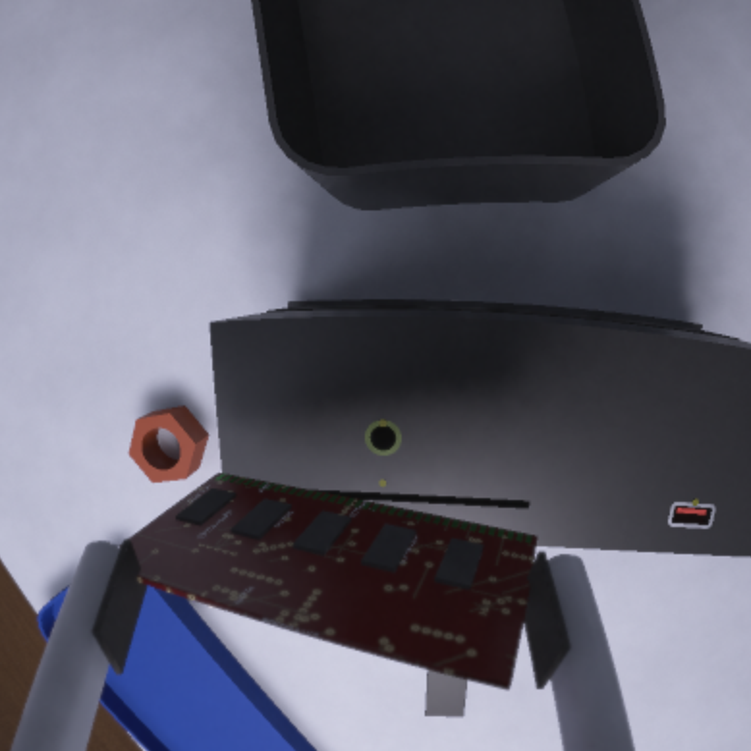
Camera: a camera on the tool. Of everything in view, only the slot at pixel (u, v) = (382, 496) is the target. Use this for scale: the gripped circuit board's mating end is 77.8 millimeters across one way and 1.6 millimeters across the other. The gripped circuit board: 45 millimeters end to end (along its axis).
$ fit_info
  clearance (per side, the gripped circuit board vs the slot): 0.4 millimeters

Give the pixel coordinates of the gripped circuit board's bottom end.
(365, 503)
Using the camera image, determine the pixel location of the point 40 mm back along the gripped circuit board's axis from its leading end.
(285, 605)
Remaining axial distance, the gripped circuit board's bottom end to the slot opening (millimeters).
22 mm
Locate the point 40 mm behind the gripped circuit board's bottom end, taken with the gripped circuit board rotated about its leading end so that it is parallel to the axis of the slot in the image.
(333, 595)
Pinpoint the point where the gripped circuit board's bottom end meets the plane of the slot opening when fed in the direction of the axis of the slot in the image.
(375, 472)
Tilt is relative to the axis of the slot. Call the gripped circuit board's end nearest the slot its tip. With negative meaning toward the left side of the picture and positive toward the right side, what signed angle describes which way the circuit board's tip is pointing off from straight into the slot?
+11°
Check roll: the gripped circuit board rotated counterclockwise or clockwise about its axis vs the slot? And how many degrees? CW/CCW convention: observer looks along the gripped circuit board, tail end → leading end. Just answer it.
Clockwise, 3 degrees
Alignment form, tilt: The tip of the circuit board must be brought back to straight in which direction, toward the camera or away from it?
The tip must be brought back 8° away from the camera.
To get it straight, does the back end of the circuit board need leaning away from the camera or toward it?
Toward the camera
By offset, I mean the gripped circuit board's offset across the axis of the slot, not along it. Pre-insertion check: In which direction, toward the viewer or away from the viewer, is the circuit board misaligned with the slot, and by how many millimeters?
Toward the viewer, 6 mm
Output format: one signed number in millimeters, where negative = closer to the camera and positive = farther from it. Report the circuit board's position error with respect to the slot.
-6
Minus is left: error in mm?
-4 mm
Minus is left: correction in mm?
4 mm
